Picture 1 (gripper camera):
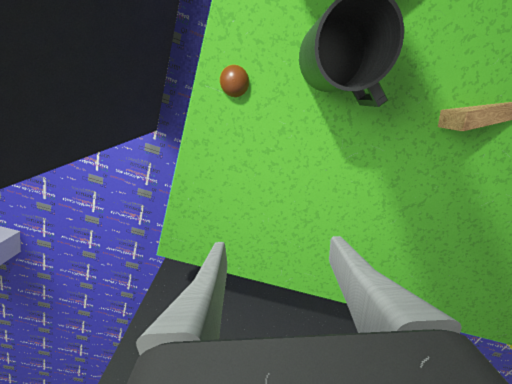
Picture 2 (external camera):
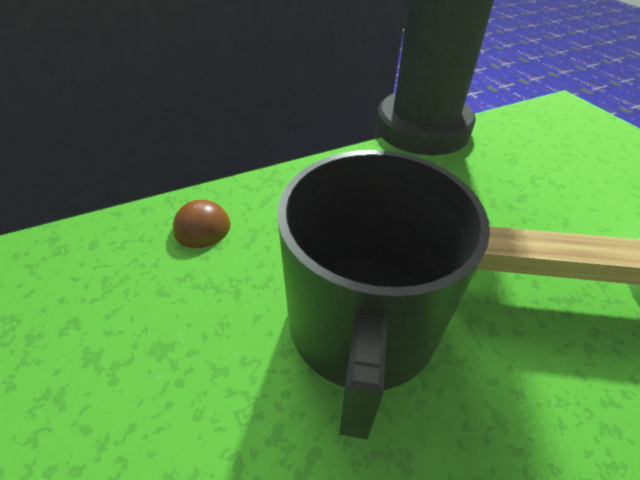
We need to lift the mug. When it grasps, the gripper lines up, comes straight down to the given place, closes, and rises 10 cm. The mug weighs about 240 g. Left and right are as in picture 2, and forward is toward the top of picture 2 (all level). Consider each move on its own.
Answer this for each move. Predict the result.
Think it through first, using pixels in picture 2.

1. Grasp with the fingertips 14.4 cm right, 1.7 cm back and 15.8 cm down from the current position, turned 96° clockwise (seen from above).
Open fingertips: [294, 324] and [413, 238]
Their height above the table: 8.8 cm
Way in: clear.
Between the pads: nothing. They close 0.2 cm short of it.
Answer: The fingers miss it, and close on air.

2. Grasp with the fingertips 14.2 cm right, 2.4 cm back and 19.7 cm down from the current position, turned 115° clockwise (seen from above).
Open fingertips: [282, 372] and [409, 326]
Their height above the table: 4.9 cm
Way in: a finger hits the mug at [443, 277].
Answer: A finger hits the mug on the way in.

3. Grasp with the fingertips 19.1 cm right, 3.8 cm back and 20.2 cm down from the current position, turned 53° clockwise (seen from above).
Open fingertips: [487, 471] and [464, 324]
Their height above the table: 4.4 cm
Way in: a finger hits the mug at [482, 256].
Answer: A finger hits the mug on the way in.

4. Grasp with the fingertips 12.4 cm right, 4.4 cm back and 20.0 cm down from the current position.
Open fingertips: [256, 352] and [362, 461]
Their height above the table: 4.6 cm
Way in: clear.
The fingers overlap it by 2.4 cm from their tips.
They only catch its edge, so the first finger pushes it aside.
Answer: A finger catches its edge, and pushes it aside.
